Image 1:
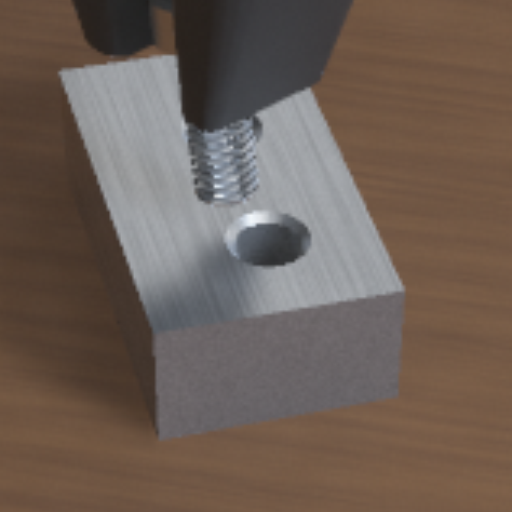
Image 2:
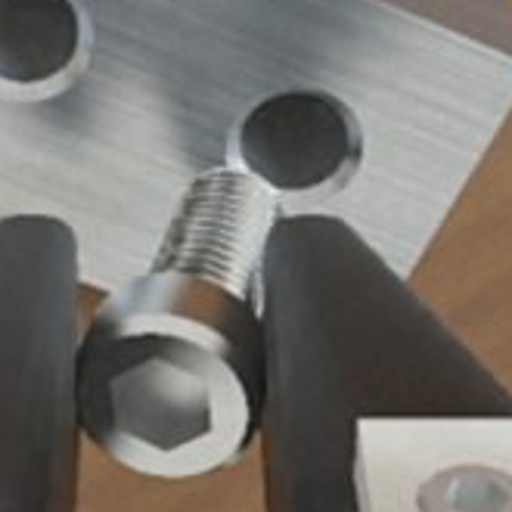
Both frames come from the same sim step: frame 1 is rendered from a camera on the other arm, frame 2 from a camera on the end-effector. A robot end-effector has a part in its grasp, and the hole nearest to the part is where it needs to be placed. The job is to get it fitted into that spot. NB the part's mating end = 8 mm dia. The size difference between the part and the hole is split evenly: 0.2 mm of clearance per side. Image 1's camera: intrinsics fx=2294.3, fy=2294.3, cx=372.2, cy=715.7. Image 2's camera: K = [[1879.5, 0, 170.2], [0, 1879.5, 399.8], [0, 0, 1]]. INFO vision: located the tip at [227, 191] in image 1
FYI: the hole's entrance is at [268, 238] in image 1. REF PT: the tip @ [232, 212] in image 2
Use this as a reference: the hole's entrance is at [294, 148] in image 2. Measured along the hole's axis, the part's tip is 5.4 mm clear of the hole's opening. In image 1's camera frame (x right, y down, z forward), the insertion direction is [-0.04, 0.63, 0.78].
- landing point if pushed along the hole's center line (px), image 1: [227, 227]

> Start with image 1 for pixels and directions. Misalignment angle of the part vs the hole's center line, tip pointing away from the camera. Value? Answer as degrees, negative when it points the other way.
-10

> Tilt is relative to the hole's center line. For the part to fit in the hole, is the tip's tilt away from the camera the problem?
No

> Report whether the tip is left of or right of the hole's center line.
left

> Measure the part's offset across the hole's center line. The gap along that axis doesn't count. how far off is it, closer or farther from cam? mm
farther, 2 mm
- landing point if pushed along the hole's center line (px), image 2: [230, 177]

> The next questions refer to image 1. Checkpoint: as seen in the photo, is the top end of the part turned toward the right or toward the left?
left
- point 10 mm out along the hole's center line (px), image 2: [302, 214]
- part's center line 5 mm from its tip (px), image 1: [222, 153]
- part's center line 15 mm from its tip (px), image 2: [194, 316]
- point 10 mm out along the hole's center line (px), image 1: [268, 171]

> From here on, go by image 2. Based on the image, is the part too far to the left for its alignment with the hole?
Yes

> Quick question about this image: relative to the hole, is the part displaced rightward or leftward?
It's displaced leftward.

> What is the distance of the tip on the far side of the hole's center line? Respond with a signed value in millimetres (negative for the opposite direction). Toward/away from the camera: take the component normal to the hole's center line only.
+2
